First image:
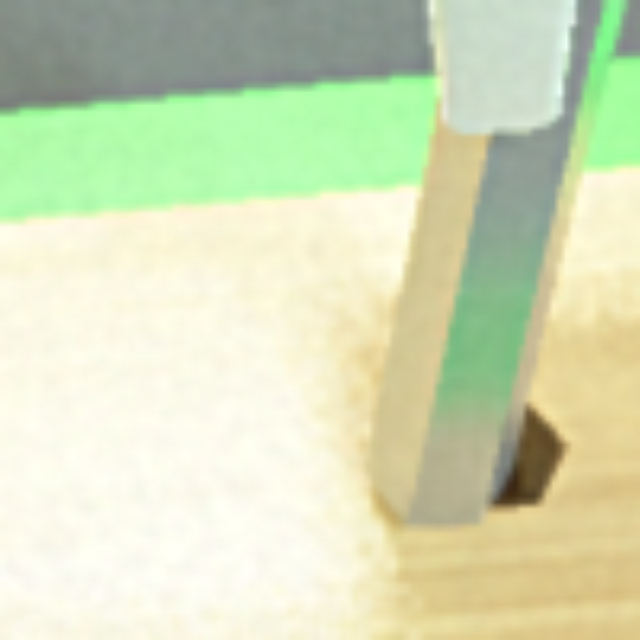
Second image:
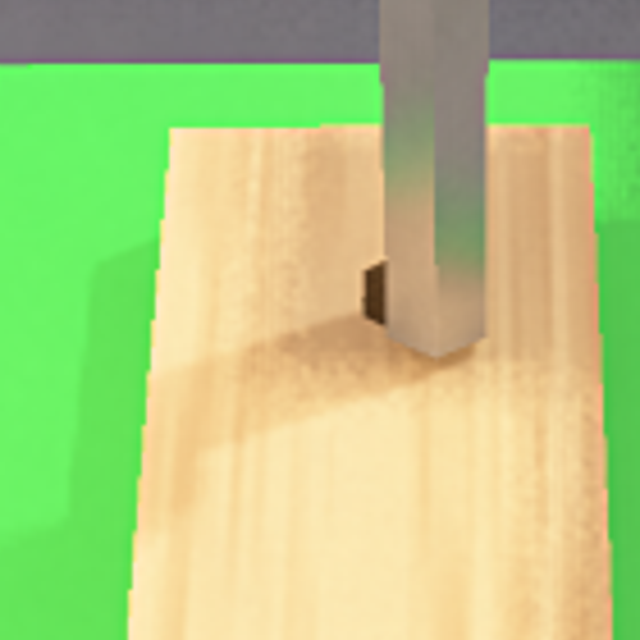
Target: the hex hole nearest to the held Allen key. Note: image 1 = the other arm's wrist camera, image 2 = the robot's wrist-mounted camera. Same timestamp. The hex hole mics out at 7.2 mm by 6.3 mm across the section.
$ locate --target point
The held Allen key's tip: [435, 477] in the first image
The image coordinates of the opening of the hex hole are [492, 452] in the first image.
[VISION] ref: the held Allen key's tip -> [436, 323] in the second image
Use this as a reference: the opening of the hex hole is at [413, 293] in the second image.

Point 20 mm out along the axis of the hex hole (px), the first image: [490, 189]
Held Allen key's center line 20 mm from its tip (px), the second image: [434, 67]
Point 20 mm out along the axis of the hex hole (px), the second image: [407, 71]
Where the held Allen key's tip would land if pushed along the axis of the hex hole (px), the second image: [436, 328]
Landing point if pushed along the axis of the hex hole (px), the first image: [436, 484]

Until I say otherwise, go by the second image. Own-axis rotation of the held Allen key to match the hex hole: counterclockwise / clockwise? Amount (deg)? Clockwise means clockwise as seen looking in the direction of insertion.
Counterclockwise, 0.2°

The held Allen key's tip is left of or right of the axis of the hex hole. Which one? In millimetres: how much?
Right, 1.4 mm

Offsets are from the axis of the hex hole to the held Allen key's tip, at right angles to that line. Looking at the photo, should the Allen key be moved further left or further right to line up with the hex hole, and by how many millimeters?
Further left, 1.4 mm

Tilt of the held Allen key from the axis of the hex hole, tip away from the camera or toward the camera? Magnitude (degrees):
Toward, 8.0°

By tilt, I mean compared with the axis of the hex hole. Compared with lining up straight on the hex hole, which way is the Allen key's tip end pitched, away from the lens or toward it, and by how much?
Toward the lens, 8.0°

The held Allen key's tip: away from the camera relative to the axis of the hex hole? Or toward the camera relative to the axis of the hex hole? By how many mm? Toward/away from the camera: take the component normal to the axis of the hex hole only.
Toward, 2.8 mm
